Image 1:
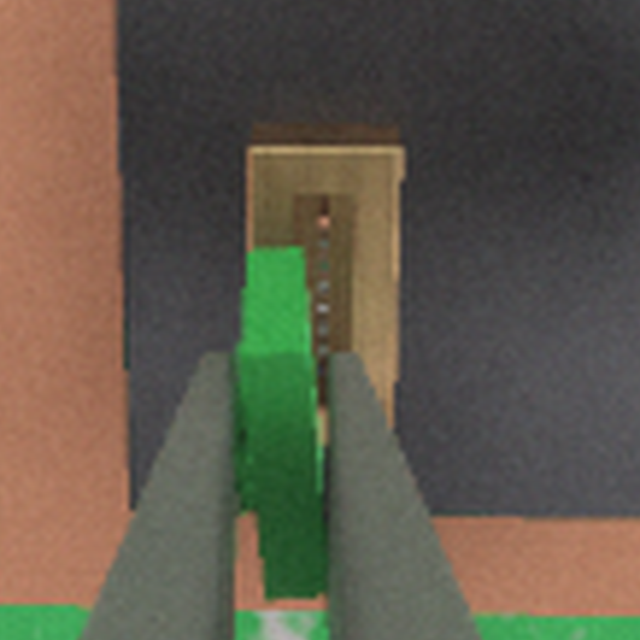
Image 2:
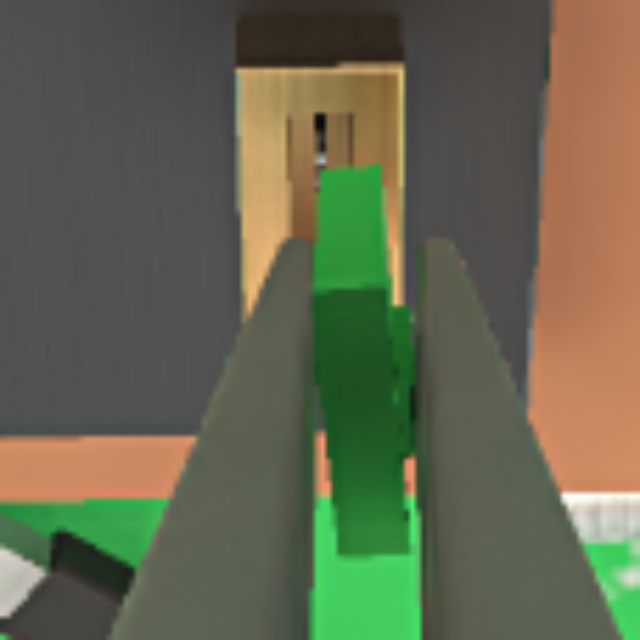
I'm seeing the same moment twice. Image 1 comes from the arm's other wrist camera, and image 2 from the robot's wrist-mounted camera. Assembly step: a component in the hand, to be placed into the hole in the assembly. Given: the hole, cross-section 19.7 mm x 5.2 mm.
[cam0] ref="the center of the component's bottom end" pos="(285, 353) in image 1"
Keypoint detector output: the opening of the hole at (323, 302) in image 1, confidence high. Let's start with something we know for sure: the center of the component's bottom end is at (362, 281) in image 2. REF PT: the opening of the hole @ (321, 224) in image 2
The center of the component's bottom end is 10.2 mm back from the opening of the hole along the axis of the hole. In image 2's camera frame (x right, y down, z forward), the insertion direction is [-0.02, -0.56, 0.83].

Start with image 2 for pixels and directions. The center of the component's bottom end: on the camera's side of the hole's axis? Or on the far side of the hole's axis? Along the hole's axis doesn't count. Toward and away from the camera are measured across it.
camera's side
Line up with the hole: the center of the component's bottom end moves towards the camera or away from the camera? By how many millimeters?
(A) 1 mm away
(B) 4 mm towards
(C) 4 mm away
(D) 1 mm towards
A
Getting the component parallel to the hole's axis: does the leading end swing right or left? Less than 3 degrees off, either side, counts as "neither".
neither
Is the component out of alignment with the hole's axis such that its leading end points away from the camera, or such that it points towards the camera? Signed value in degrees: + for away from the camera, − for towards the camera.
6
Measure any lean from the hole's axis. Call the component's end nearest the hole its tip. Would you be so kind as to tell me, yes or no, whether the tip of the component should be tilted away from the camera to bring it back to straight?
No
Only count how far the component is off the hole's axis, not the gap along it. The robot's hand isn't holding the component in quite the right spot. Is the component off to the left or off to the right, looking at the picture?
It's off to the right.
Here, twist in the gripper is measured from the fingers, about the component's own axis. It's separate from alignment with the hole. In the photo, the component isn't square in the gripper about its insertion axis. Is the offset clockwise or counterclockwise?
Counterclockwise
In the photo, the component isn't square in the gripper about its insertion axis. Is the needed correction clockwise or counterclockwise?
Clockwise
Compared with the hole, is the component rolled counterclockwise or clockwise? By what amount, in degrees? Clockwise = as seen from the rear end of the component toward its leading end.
5 degrees counterclockwise
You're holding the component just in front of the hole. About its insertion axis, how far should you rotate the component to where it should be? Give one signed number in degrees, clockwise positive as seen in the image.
+5°
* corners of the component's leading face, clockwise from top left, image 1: (246, 250), (302, 245), (321, 451), (269, 455)
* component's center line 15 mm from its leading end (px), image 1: (285, 439)
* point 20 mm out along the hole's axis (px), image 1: (320, 382)
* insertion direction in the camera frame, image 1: [0.05, -0.37, 0.93]
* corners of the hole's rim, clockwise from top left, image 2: (286, 114), (354, 114), (354, 327), (290, 327)
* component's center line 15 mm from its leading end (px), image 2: (361, 380)
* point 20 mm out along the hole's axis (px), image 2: (324, 371)
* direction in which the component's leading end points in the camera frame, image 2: [0.02, -0.47, 0.88]
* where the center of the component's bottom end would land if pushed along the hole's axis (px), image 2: (358, 211)
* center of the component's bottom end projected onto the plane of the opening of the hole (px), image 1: (288, 315)
